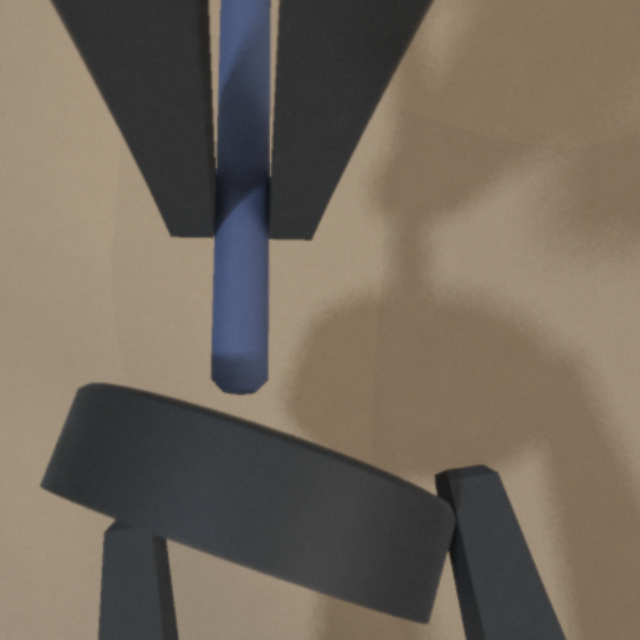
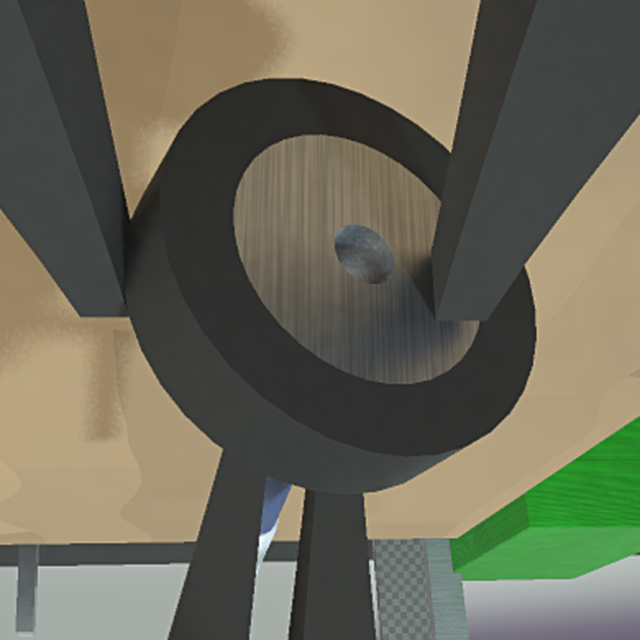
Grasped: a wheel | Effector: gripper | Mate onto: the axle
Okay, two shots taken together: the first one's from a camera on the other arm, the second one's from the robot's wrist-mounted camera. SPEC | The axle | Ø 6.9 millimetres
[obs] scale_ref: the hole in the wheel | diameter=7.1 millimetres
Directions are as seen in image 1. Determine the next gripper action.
Tilt the wheel's back end 18° right, pivoting on its leading end. Move the wheel 2.9 mm left. Then slide it straight on.
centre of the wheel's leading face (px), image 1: (263, 449)
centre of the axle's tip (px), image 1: (239, 391)
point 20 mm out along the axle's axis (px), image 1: (236, 569)
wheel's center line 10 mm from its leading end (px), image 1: (235, 534)
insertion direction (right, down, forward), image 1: [0.02, -0.96, 0.27]
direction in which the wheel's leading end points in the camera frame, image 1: [0.32, -0.92, 0.23]
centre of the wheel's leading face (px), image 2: (309, 309)
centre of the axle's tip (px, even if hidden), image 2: (324, 341)
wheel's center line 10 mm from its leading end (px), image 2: (355, 263)
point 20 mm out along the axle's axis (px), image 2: (362, 241)
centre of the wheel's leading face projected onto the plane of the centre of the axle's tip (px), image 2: (299, 339)
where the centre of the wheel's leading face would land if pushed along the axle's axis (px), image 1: (264, 391)
